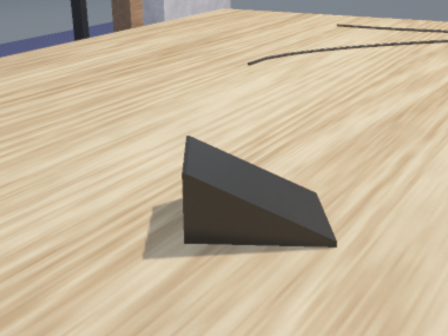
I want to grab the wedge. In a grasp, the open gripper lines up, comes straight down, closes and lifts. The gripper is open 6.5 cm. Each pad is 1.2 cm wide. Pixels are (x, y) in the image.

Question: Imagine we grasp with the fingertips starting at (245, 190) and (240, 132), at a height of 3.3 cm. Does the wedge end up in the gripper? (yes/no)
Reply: no
